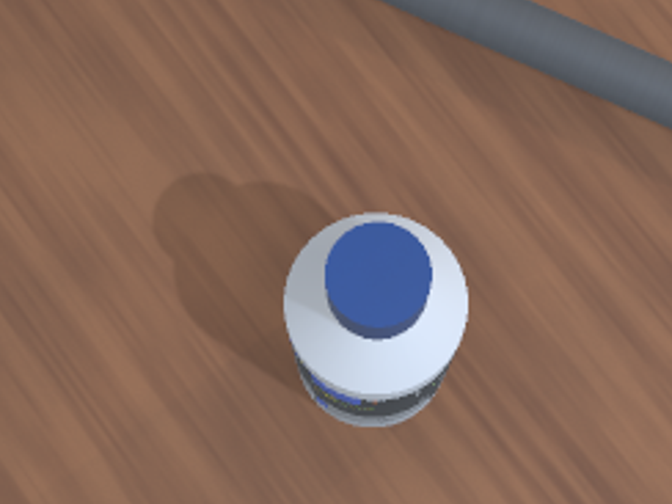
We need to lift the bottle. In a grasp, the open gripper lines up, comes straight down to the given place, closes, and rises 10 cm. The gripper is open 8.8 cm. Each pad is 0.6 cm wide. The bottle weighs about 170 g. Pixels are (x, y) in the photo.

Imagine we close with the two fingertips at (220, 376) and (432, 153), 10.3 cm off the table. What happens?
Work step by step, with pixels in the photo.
Way in: clear.
The fingers overlap it by 1.2 cm from their tips.
They meet a corner or a slope.
That's too steep for friction to hold.
Answer: It slips out of the fingers as they lift.
